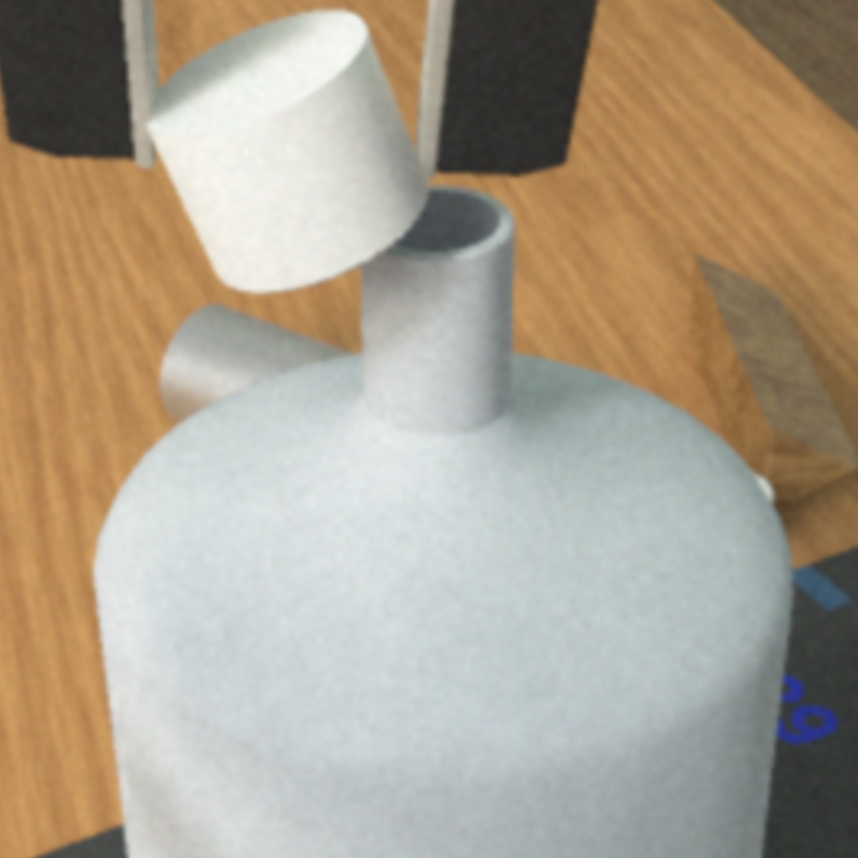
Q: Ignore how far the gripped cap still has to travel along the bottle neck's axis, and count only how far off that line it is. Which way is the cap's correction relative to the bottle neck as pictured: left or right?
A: Right
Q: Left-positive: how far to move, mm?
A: -7.4 mm
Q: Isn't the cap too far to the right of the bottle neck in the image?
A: No
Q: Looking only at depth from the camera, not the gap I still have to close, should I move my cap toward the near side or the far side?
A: Toward the far side.
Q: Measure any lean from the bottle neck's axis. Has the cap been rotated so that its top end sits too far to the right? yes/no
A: no
